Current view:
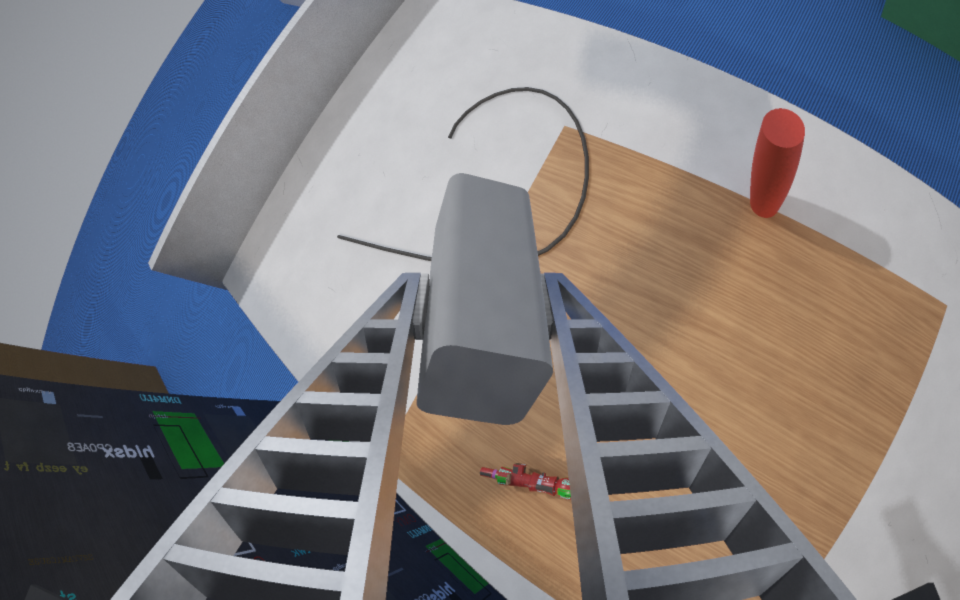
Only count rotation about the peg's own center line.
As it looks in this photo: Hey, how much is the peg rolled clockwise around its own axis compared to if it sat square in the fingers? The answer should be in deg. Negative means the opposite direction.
15.9
